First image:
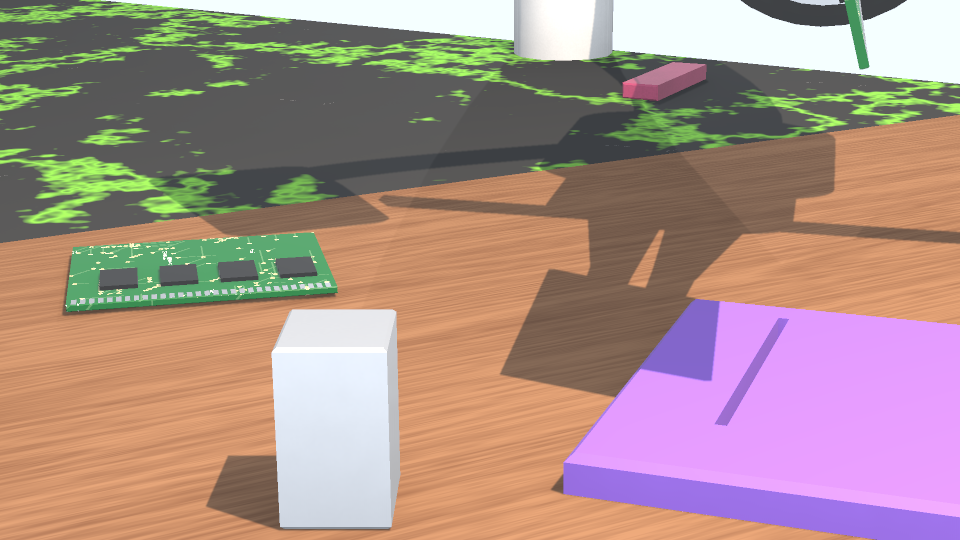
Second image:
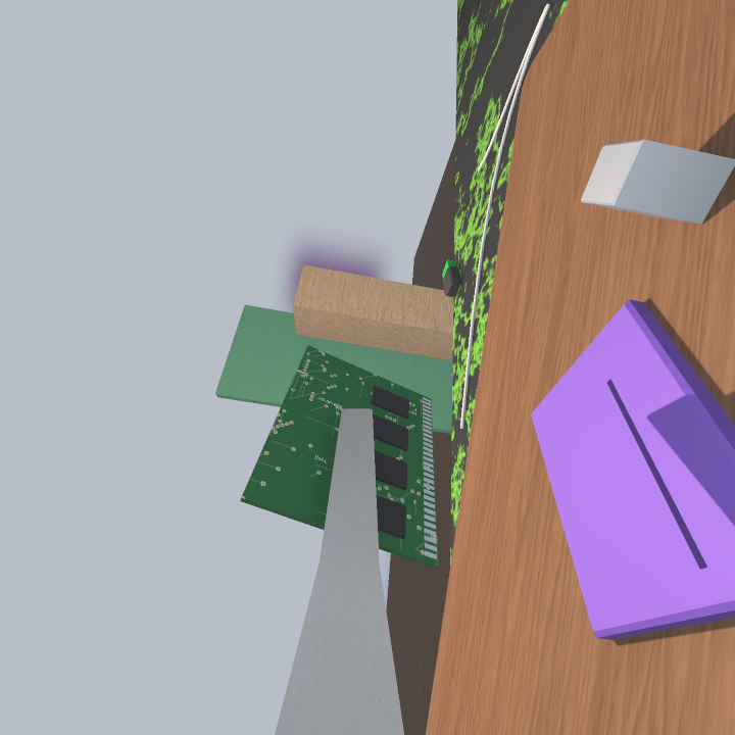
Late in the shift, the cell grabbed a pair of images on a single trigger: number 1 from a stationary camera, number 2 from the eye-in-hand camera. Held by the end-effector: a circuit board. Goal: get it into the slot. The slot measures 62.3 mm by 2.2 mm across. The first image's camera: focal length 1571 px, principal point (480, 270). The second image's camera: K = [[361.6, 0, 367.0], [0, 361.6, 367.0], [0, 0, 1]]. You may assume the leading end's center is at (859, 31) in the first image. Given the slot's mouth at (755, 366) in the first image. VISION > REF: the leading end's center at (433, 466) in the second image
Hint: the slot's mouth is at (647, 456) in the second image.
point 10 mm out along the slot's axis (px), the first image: (757, 316)
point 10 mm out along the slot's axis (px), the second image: (616, 451)
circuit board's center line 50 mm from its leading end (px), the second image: (284, 406)
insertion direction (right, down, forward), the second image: [0.98, 0.16, 0.06]
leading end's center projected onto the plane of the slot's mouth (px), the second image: (621, 494)
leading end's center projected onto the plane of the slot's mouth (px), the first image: (839, 366)

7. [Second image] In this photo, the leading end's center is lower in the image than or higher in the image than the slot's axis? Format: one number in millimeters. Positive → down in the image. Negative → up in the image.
12.9

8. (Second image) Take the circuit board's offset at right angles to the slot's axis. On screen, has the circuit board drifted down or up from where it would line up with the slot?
Down

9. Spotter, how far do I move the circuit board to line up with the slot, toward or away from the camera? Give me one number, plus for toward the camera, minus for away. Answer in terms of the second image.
+9.7 mm

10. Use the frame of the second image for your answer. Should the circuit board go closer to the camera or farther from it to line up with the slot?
Closer

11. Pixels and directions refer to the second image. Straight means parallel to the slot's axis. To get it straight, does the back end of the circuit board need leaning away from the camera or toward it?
Away from the camera

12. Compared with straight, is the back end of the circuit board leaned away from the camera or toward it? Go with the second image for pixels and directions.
Toward the camera

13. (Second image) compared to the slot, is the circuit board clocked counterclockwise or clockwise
counterclockwise

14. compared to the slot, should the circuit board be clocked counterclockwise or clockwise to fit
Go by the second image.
clockwise

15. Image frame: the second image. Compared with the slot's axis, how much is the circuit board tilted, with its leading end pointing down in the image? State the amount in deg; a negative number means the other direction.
12.6

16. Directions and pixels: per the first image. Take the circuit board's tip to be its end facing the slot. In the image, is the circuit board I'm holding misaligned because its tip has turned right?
Yes

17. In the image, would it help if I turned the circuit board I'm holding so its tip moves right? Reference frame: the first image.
No
